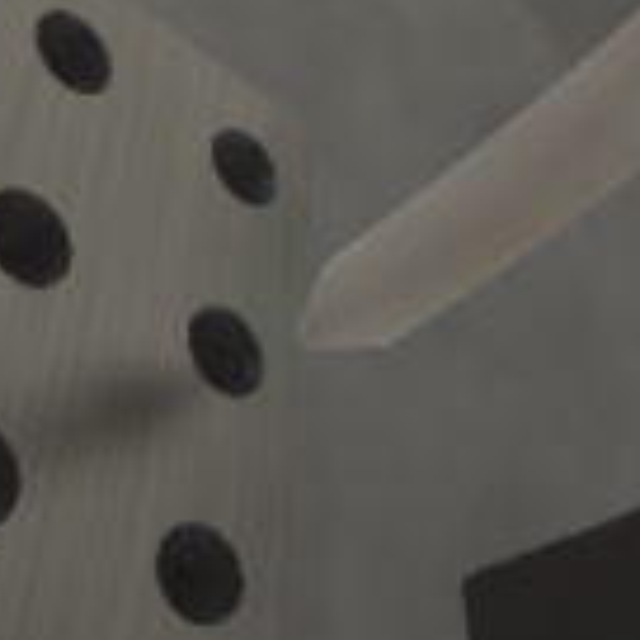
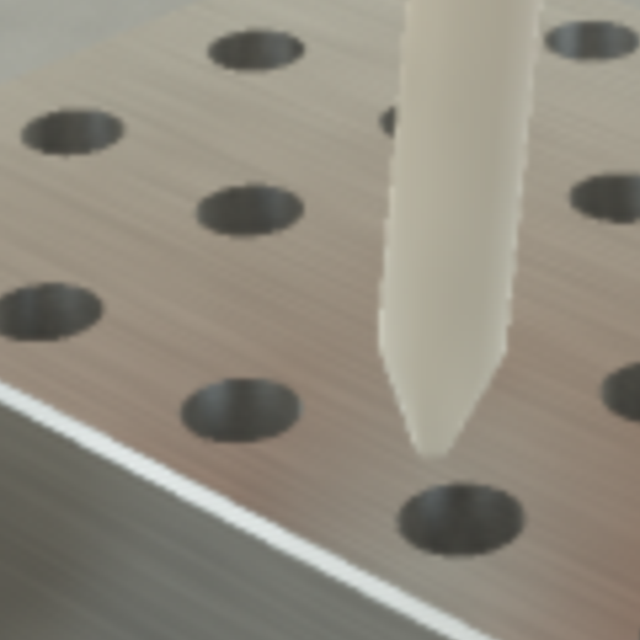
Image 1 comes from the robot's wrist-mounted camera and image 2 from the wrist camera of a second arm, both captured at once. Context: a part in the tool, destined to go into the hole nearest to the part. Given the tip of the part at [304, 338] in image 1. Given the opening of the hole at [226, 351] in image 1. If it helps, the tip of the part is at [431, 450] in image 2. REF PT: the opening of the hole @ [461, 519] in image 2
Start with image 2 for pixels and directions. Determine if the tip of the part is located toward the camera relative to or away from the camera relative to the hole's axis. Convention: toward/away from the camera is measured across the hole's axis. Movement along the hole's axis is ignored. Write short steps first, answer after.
Image 2: tip at [431, 450], hole at [461, 519]
Image 1: tip at [304, 338], hole at [226, 351]
Let g be the gap along the axis, d the offset away from image 2's camera, and s the offset to the right in image 2
s ≈ -3.1 mm
In image 2 it looks 7.4 mm out along the axis: 0.83 g + 0.56 d = 7.4
In image 1 it looks 10.0 mm out along the axis: 0.76 g - 0.65 d = 10.0
Solving: g = 10.8 mm, d = -2.8 mm
=> toward
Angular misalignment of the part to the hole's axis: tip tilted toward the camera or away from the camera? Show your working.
Tip at [431, 450]
30 mm back along its center line: [456, 189]
If it were straight, that would be at [426, 203]
The difference has a component of 17.1 px away from the camera
At about 4.55 px/mm, that's 17.1 / 4.55 = 3.8 mm
Its tail end leans asin(3.8 / 30) = 7° that way, so its tip points toward the camera
=> toward
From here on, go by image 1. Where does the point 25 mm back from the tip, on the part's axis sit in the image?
[427, 254]
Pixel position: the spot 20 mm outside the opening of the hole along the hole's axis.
[334, 299]
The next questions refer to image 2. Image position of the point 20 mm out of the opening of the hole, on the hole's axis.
[458, 362]
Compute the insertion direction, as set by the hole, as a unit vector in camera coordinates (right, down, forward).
[-0.02, 0.90, 0.43]
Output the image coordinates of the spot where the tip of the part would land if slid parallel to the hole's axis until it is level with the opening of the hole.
[433, 534]
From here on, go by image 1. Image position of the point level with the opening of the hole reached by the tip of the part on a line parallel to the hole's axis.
[247, 364]
